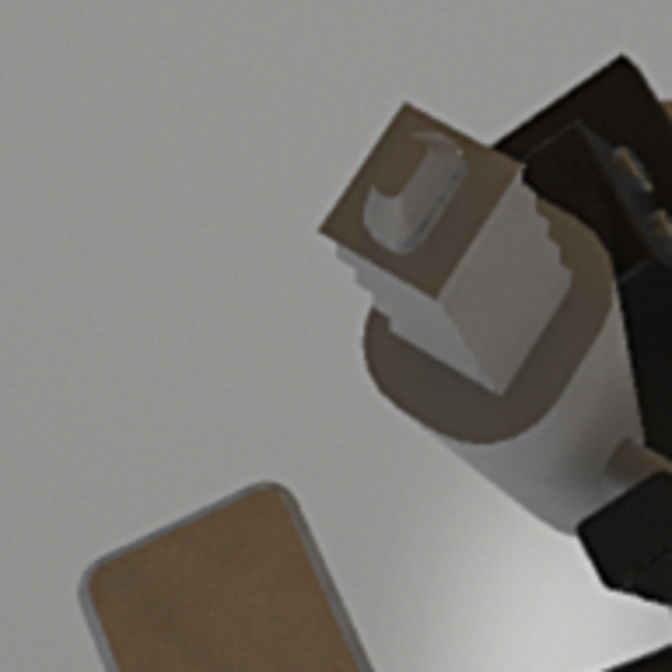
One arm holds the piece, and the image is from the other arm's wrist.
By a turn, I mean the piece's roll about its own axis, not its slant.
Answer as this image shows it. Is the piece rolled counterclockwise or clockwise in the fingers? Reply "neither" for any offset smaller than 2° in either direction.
counterclockwise
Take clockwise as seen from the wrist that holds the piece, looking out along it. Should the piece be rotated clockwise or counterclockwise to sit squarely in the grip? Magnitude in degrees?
counterclockwise, 30°
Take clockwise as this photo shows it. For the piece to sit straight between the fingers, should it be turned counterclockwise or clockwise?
clockwise
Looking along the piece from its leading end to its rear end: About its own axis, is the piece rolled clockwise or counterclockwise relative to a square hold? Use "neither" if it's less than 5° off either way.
counterclockwise
